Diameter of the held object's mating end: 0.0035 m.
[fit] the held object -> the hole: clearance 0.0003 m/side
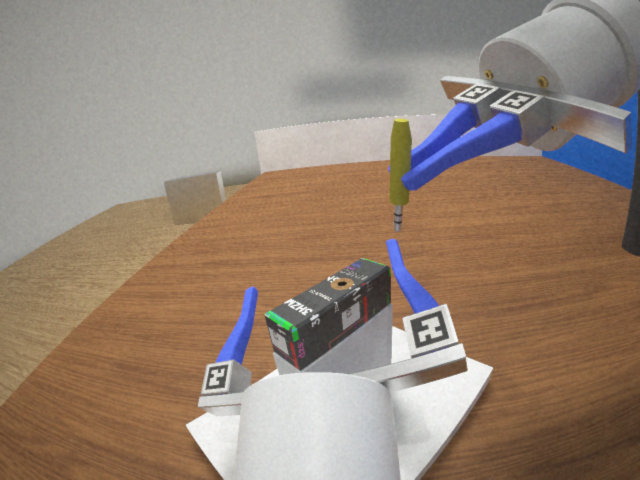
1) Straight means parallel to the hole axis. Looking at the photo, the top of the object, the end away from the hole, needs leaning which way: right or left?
left
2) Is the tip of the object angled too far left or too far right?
Too far left
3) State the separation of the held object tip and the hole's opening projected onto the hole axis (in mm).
20
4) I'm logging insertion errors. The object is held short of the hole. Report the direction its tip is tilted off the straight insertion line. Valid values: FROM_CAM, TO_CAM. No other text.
FROM_CAM
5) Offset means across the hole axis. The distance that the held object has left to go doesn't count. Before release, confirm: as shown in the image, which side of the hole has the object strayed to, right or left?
Right
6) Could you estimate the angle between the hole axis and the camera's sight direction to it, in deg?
59.5
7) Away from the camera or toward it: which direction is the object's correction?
Toward the camera.
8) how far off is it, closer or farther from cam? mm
farther, 9 mm
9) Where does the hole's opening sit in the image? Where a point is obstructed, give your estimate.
[342, 283]
